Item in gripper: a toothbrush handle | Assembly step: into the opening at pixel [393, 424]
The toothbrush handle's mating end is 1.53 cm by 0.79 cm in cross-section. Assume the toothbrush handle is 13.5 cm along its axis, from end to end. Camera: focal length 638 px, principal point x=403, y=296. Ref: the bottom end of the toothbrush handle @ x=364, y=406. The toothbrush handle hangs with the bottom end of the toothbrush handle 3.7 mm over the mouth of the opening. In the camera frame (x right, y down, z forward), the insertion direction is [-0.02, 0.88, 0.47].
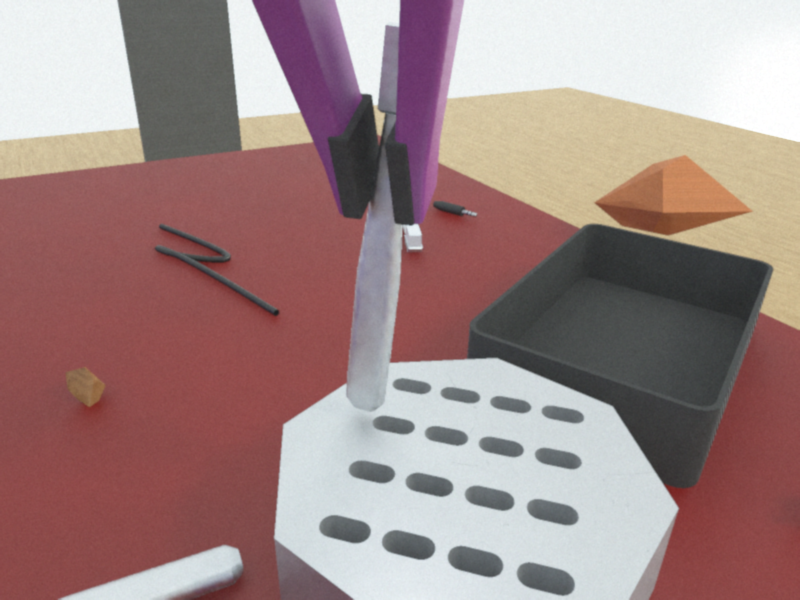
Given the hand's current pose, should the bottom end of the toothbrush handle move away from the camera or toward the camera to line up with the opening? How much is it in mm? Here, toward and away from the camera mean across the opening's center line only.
6.3 mm toward
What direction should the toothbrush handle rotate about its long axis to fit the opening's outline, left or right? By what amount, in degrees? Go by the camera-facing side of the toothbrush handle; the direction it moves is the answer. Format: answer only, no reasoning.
2° right
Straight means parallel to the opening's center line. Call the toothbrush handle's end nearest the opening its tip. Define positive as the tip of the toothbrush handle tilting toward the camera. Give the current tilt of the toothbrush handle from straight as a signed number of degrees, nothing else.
3
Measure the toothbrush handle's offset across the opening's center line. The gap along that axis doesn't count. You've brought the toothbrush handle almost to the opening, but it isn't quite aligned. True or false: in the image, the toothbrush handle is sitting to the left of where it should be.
True
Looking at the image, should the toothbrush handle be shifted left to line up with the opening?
No
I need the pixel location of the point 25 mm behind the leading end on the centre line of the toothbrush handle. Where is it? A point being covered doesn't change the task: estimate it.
x=370, y=349
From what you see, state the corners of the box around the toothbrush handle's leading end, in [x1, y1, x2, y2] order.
[352, 401, 375, 411]
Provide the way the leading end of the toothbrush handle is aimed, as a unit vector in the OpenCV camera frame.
[-0.12, 0.90, 0.42]
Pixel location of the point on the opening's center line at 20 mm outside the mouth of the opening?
x=394, y=381
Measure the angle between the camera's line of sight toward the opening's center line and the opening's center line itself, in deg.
51
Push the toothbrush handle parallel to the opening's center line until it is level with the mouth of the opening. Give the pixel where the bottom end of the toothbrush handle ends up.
x=364, y=414
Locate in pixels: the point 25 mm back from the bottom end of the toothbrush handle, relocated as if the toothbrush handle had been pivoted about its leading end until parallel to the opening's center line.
x=363, y=351
